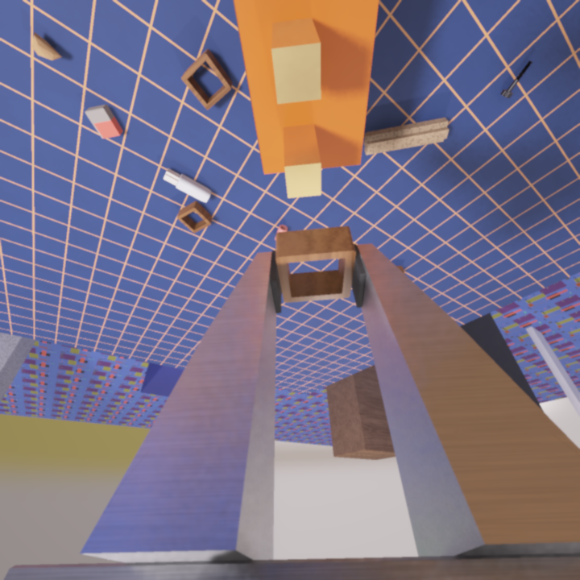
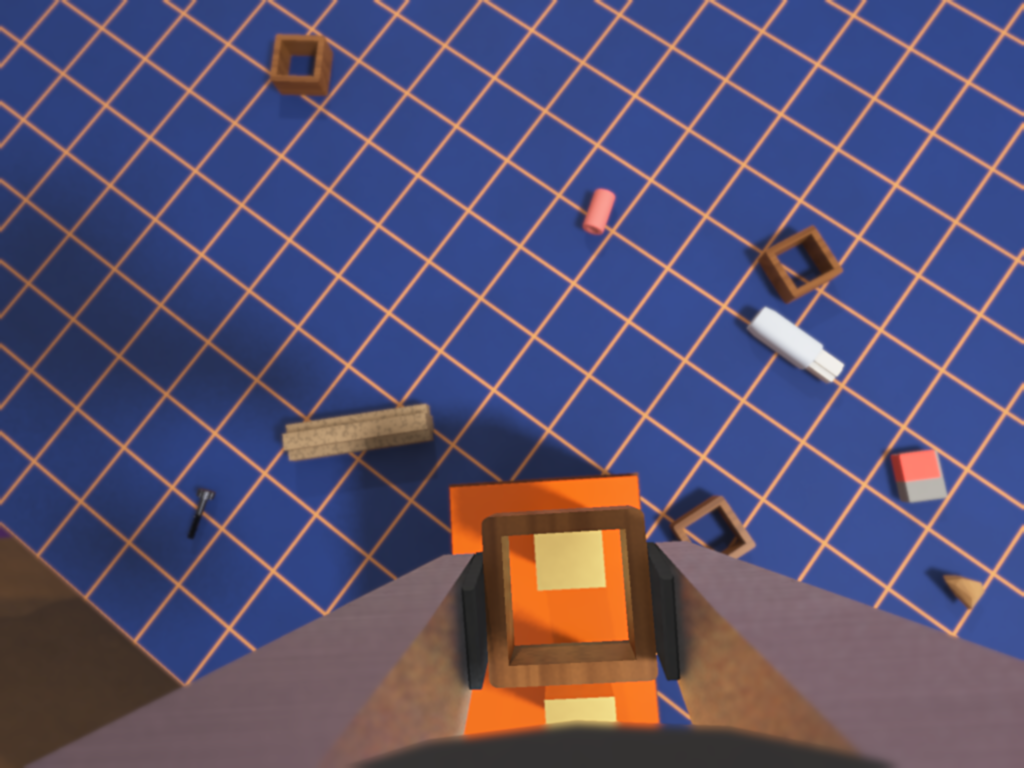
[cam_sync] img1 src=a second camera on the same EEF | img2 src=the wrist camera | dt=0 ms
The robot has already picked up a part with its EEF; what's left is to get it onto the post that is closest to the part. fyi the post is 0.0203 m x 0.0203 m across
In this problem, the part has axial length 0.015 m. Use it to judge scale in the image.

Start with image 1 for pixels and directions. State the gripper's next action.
It's lined up and straight, so guide it straight on.
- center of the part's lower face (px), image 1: [313, 254]
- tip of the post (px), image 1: [303, 181]
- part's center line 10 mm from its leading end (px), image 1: [315, 271]
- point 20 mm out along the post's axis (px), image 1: [305, 202]
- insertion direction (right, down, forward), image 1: [-0.03, -0.79, 0.61]
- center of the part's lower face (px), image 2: [567, 584]
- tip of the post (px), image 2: [569, 553]
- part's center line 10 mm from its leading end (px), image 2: [567, 592]
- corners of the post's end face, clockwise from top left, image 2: [533, 521], [600, 517], [605, 586], [537, 590]
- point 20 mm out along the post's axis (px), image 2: [570, 562]
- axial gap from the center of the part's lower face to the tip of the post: 59.1 mm
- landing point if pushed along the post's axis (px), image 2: [565, 551]
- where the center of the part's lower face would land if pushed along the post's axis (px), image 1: [305, 182]
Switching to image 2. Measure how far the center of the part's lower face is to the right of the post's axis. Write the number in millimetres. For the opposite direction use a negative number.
-1.1
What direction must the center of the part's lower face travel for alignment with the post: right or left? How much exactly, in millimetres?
1.1 mm right
